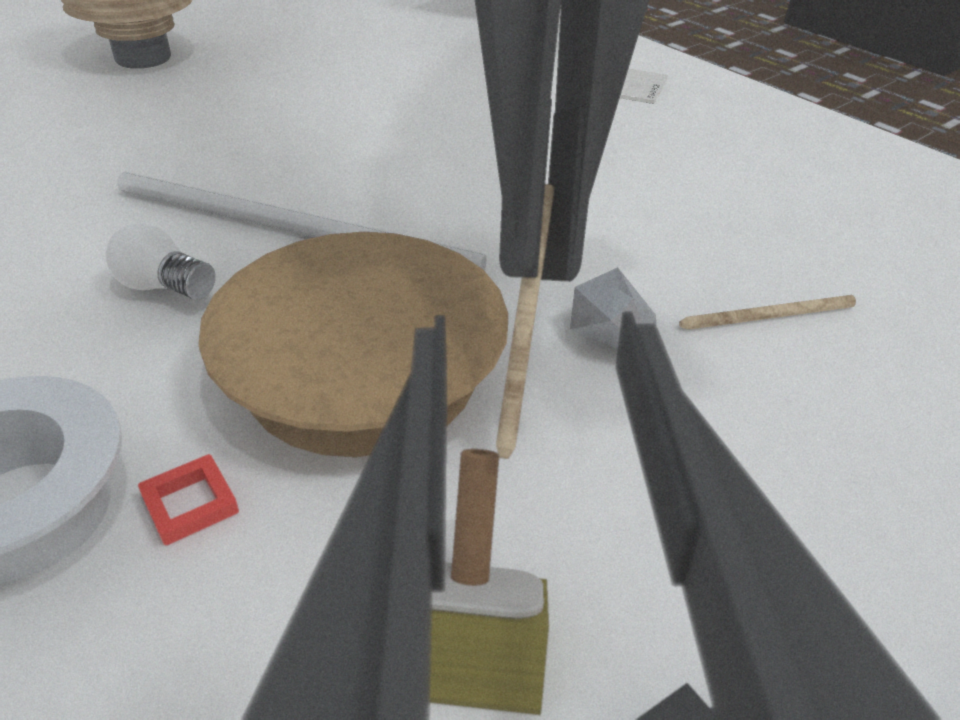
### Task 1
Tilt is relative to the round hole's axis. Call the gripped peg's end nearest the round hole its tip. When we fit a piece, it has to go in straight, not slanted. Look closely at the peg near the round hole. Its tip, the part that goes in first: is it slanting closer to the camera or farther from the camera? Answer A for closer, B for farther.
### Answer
A
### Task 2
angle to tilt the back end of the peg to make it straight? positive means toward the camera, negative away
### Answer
+17.3°
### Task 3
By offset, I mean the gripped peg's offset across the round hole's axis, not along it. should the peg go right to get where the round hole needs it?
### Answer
no
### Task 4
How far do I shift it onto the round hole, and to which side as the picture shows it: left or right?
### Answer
4.9 mm to the left
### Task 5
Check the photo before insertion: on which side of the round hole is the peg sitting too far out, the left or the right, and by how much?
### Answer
The right, 4.9 mm
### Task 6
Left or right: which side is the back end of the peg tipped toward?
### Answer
Right
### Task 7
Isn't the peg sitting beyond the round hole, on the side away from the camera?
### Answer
No
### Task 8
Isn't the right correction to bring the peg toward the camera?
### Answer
No
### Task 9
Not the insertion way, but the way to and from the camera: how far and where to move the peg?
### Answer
6.1 mm farther from the camera
